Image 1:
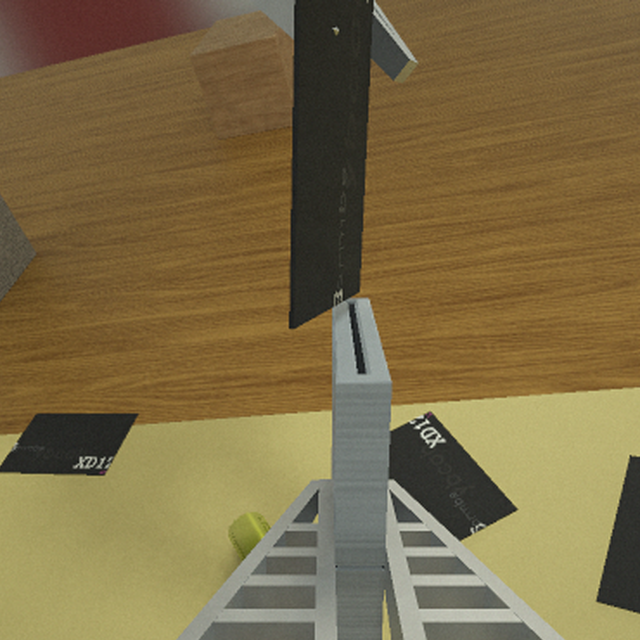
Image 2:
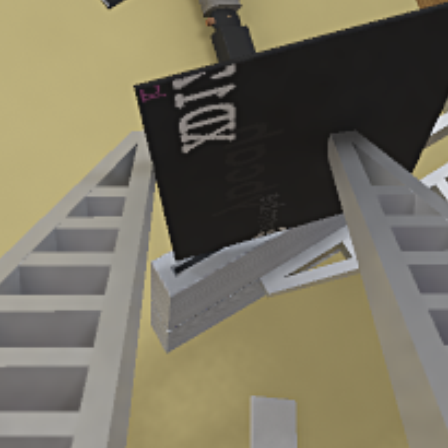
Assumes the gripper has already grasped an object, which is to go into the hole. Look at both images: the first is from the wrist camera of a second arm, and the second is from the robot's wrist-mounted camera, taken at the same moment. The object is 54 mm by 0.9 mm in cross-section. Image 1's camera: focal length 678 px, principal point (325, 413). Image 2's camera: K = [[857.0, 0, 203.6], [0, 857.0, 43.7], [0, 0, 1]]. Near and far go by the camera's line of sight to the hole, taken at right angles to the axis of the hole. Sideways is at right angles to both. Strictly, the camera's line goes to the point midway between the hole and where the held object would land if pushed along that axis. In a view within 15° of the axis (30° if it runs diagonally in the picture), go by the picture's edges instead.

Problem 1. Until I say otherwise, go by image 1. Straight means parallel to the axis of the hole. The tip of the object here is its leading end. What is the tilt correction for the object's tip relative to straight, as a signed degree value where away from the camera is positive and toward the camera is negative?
+5°
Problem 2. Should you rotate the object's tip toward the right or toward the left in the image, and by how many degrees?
Toward the right, 2°
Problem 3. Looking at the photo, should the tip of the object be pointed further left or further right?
It should be pointed further right.
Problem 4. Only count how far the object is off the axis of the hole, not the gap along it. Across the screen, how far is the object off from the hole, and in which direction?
5.1 mm to the left
